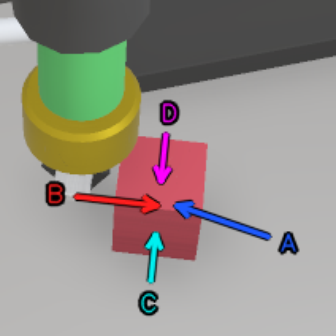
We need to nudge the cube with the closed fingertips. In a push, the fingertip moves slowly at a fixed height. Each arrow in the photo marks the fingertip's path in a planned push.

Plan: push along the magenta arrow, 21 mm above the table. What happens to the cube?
It slides along with almost no turn.
